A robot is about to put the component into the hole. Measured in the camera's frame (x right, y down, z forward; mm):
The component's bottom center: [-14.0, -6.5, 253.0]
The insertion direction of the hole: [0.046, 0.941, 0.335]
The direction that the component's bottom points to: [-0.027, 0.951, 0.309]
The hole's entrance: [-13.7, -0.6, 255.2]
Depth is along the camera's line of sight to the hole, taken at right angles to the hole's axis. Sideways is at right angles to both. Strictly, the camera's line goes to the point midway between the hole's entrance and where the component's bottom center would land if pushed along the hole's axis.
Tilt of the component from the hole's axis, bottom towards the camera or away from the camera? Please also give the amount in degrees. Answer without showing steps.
towards, 1°
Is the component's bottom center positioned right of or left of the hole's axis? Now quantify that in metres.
0.0000 m
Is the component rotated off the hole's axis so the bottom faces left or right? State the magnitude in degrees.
left, 4°
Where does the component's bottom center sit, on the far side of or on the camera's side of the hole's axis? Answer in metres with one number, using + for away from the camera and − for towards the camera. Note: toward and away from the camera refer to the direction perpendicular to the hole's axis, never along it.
-0.0001
